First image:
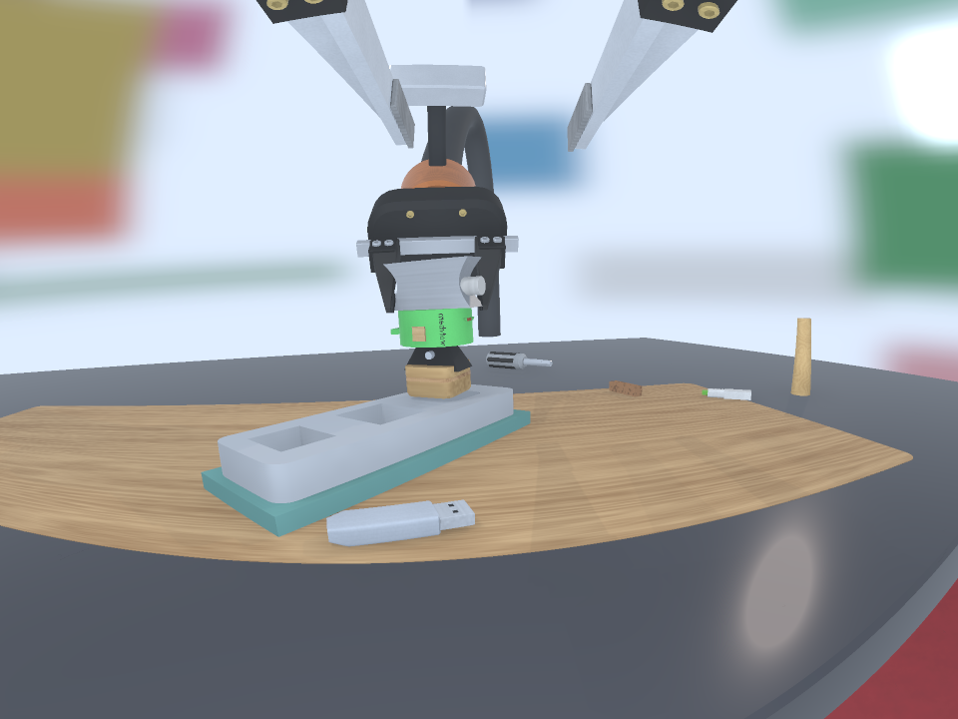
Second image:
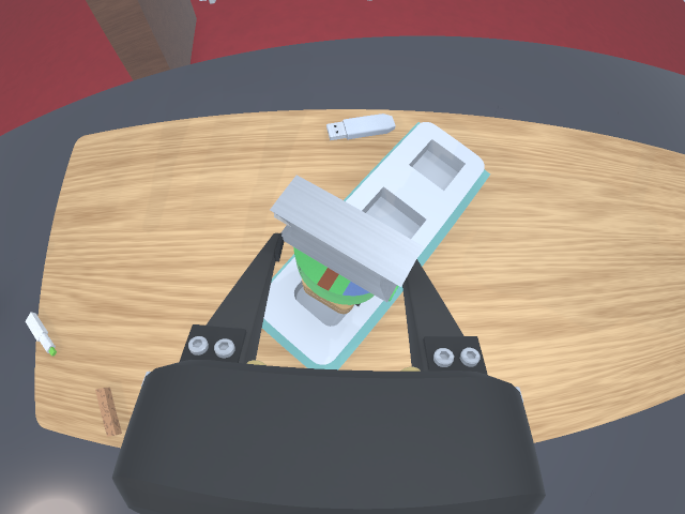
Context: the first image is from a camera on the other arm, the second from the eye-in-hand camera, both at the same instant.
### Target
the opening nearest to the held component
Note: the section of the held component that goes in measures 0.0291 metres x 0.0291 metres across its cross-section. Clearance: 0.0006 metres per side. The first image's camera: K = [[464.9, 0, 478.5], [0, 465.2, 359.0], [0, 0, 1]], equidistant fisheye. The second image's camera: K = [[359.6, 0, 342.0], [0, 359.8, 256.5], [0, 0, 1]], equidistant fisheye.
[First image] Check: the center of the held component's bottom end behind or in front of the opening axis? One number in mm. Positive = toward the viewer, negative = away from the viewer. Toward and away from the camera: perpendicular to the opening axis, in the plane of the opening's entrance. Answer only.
5
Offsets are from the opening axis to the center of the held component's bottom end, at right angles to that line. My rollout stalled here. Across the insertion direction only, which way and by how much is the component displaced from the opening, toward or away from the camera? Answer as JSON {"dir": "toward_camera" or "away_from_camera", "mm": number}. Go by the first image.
{"dir": "toward_camera", "mm": 5}
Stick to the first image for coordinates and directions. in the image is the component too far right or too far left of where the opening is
too far left
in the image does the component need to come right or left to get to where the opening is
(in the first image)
right
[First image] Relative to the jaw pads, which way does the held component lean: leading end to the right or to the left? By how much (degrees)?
Right, 1.8°
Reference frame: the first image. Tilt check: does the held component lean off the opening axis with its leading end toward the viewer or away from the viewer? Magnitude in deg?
Away, 2.4°
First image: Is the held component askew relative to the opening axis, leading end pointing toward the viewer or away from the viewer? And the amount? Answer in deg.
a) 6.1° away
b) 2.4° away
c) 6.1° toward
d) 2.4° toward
b
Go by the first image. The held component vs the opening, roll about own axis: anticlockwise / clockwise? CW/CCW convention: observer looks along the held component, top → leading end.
Anticlockwise
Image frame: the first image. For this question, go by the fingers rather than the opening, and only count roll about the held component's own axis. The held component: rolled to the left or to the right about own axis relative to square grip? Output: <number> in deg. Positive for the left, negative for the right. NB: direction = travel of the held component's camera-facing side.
28.9
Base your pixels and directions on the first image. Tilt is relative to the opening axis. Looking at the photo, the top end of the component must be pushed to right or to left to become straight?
right
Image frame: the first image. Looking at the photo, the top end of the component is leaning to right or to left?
left
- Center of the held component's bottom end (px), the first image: (439, 391)
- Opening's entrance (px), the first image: (447, 394)
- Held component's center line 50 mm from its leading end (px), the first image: (433, 301)
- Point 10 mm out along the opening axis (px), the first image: (446, 377)
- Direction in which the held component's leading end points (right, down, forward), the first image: [0.05, 0.99, 0.16]
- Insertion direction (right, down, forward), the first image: [0.02, 0.99, 0.12]
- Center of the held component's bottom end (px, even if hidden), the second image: (337, 281)
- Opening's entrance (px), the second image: (329, 291)
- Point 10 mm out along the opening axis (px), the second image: (328, 287)
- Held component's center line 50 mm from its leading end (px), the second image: (342, 249)
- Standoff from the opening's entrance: 3 mm
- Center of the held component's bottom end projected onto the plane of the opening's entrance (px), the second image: (337, 282)
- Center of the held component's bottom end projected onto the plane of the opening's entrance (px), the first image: (440, 396)
